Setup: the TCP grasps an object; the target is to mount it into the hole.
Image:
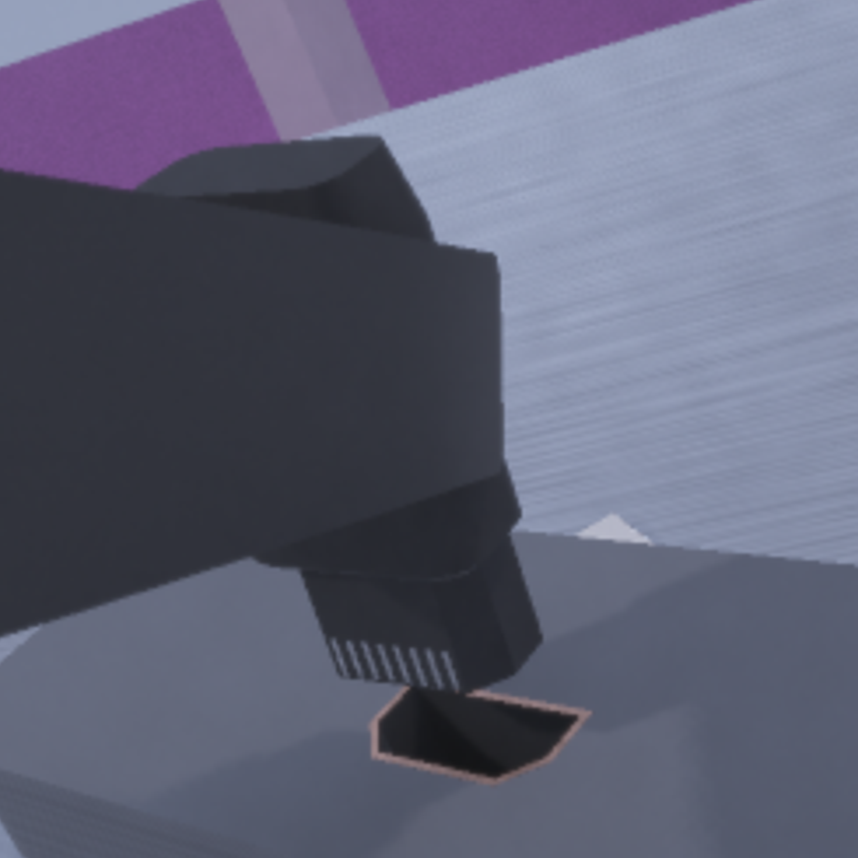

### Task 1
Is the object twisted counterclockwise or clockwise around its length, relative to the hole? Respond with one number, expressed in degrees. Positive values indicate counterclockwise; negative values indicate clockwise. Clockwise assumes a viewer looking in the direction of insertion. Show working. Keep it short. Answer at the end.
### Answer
Across its lower end, its midline runs from (338, 648) to (522, 670)
Matched to the hole, that would run from (347, 640) to (513, 679)
So it's rolled about 7° counterclockwise
=> 7
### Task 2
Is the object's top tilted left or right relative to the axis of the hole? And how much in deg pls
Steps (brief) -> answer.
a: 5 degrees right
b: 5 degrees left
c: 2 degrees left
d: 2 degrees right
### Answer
Lower end at (427, 659)
30 mm back along its center line: (308, 321)
If it were straight, that would be at (274, 334)
The difference has a component of 36.2 px right
At about 13.88 px/mm, that's 36.2 / 13.88 = 2.6 mm
Its top leans asin(2.6 / 30) = 5° that way, so its lower end points left
=> a
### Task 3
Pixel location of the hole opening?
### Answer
(465, 732)
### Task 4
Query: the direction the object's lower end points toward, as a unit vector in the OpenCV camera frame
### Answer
[0.28, 0.88, 0.37]
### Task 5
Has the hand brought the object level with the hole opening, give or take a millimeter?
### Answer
No
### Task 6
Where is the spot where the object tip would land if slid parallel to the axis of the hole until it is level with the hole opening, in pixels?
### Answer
(462, 734)
